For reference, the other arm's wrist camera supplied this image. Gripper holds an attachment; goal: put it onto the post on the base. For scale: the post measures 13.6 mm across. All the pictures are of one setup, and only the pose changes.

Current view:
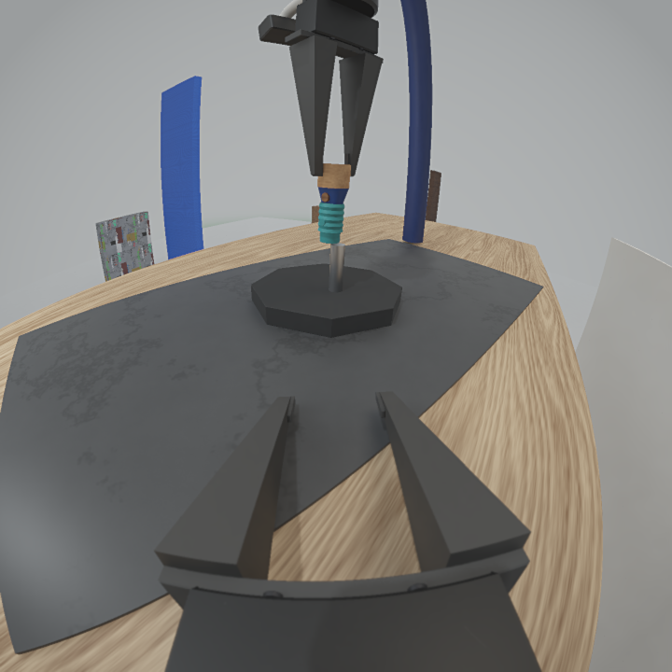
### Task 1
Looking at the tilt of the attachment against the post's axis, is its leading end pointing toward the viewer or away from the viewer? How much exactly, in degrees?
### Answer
1.5 degrees away
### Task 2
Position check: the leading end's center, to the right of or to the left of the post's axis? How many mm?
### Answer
8 mm left
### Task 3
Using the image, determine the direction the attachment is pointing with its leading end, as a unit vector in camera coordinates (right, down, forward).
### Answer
[-0.07, 0.86, 0.51]

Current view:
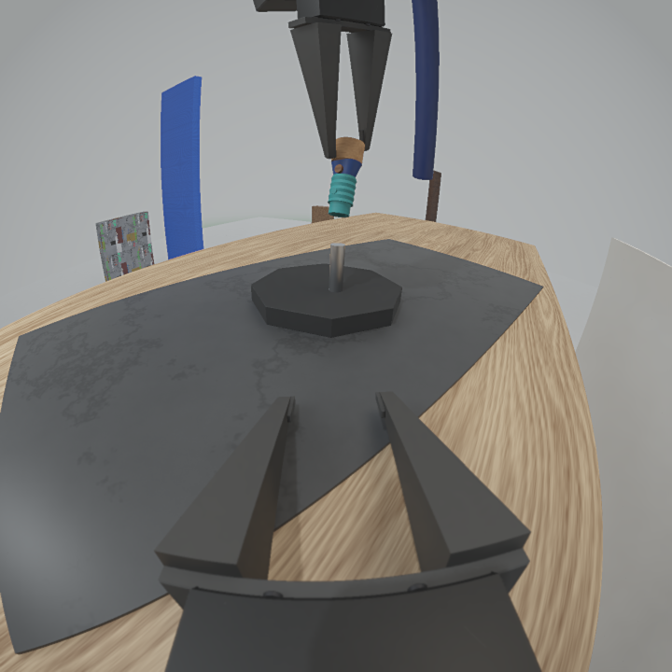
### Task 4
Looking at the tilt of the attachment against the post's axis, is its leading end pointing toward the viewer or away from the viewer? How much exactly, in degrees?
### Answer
20.0 degrees toward
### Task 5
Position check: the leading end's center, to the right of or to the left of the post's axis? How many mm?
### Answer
1 mm left
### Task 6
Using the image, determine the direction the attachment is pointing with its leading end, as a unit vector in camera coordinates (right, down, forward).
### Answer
[-0.14, 0.98, 0.16]

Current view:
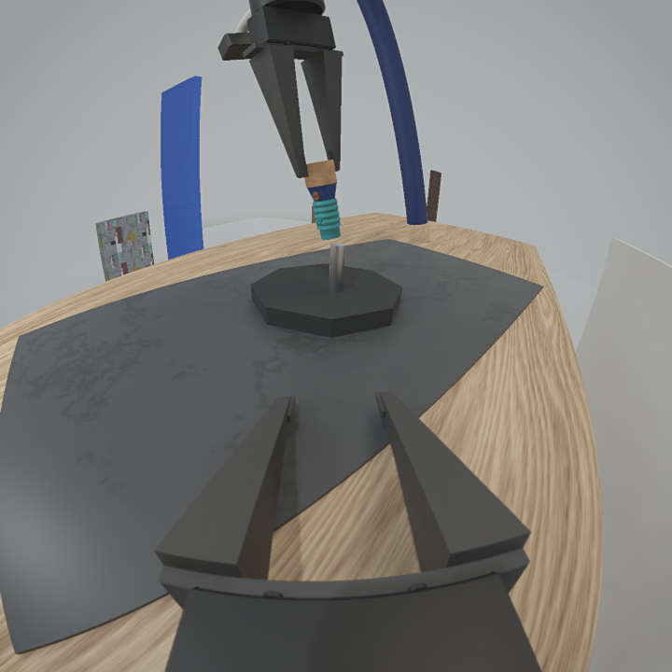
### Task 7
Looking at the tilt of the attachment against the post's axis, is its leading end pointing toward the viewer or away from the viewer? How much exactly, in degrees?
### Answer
1.3 degrees away
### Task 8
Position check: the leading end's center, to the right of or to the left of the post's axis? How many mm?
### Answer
7 mm left
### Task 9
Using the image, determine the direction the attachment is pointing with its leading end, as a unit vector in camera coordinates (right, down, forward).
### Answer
[0.16, 0.85, 0.50]

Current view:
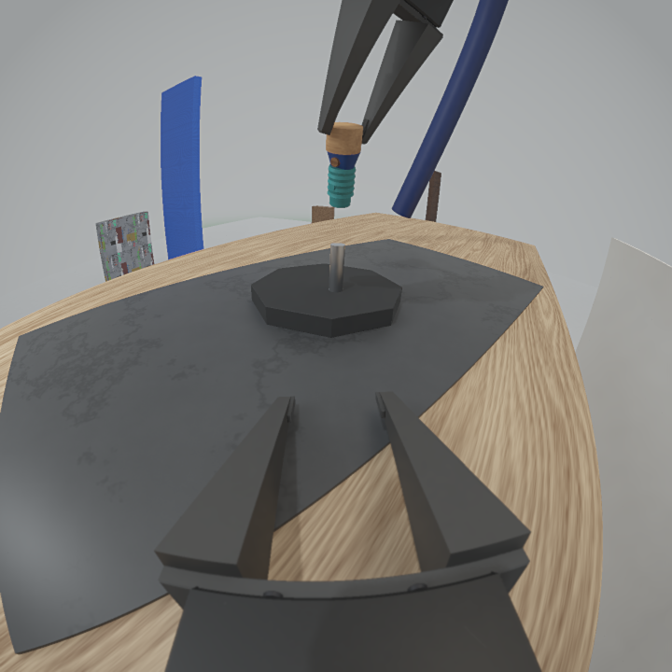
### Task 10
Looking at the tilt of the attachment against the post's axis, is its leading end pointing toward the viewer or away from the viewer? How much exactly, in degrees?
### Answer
20.8 degrees away
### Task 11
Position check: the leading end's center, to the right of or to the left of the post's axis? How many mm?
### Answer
0 mm
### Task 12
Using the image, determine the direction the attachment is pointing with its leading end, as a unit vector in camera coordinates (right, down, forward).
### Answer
[-0.05, 0.64, 0.76]

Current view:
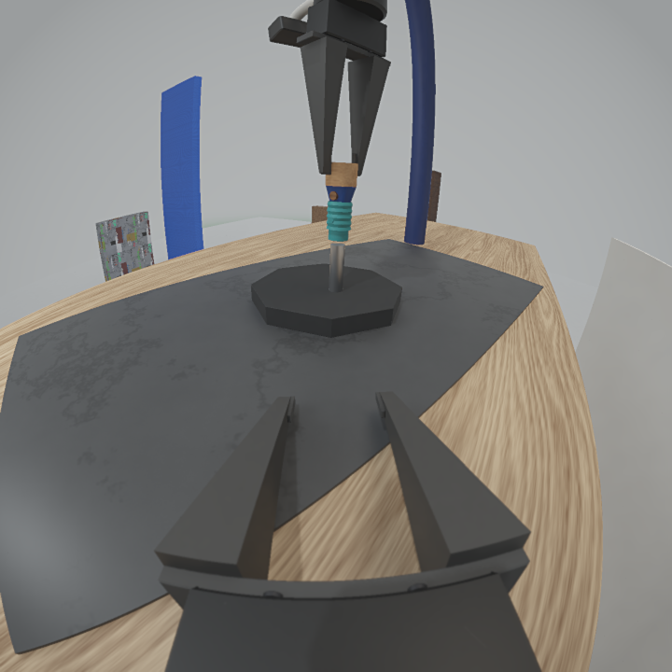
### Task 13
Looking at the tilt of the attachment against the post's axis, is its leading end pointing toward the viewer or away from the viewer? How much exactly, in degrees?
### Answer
0.0 degrees
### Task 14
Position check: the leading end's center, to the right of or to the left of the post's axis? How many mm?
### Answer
0 mm
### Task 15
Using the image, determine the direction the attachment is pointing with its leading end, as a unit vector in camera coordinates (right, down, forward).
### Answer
[-0.05, 0.87, 0.49]

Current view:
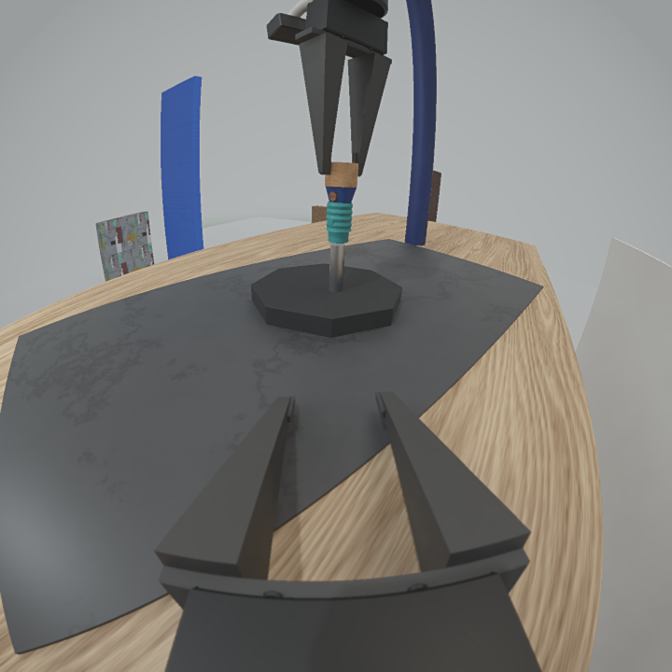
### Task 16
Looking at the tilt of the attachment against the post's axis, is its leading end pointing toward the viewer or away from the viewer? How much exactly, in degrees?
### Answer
0.0 degrees
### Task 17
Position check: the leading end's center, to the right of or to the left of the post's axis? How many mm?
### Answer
0 mm
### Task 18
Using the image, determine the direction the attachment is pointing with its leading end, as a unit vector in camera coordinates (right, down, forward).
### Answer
[-0.05, 0.87, 0.49]

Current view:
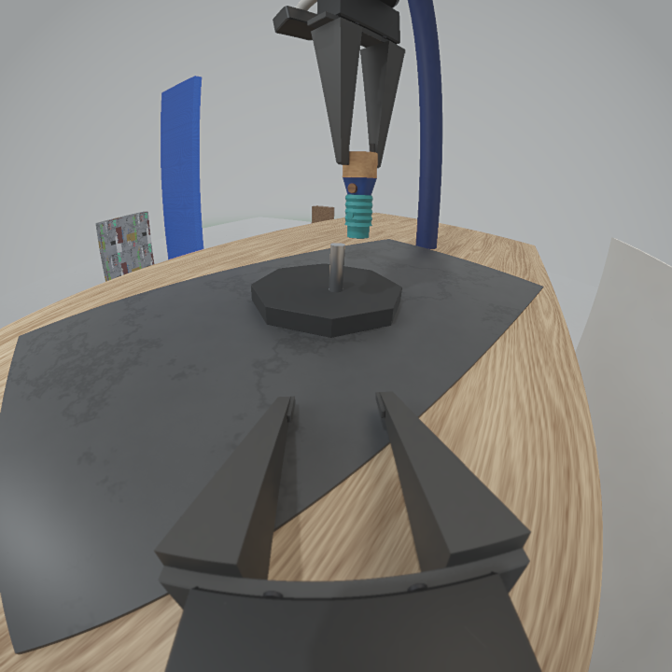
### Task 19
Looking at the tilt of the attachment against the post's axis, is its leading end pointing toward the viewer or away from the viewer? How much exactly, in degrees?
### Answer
2.3 degrees toward
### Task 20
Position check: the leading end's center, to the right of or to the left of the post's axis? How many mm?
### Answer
17 mm right
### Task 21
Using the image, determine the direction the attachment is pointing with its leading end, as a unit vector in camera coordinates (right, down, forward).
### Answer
[-0.01, 0.89, 0.45]

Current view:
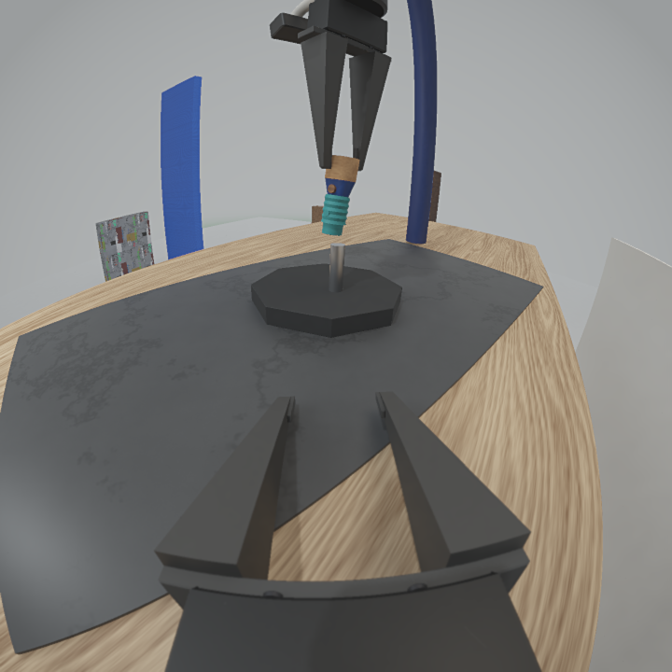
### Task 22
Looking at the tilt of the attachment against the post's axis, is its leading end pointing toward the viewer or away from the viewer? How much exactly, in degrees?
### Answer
2.5 degrees toward
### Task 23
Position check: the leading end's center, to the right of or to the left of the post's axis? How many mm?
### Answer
6 mm left
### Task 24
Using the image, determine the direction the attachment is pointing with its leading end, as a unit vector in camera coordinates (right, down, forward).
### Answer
[-0.15, 0.88, 0.44]
